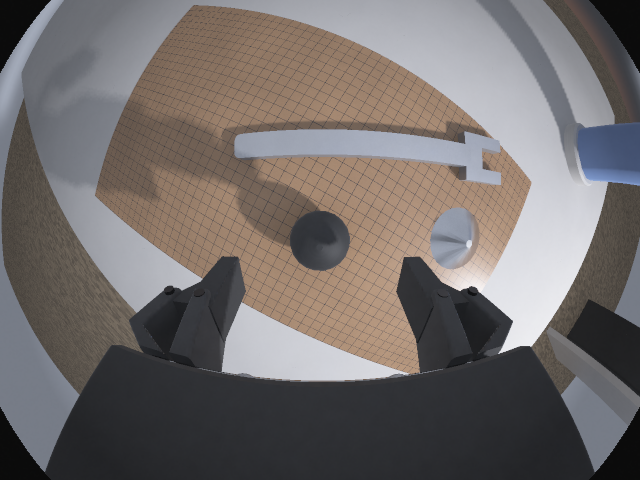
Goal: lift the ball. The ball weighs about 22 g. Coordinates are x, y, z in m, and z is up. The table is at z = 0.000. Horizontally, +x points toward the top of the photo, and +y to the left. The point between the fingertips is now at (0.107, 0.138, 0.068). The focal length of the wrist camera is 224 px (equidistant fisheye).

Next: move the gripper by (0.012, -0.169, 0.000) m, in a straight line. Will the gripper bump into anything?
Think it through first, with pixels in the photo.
Path of the gripper's tip: (321, 277) to (547, 248)
Height above the table: 0.068 m to 0.068 m
Nothing is in the way.
Answer: No

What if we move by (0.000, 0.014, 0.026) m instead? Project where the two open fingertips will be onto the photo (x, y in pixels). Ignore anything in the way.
(194, 293) and (386, 298)

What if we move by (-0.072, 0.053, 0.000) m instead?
(189, 365) and (300, 380)

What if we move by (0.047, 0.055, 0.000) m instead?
(151, 190) and (287, 179)

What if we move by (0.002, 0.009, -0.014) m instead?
(235, 262) and (377, 263)

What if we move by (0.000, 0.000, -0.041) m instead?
(262, 254) and (380, 254)

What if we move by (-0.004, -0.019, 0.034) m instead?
(262, 318) and (464, 309)

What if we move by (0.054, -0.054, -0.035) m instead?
(344, 171) and (457, 179)
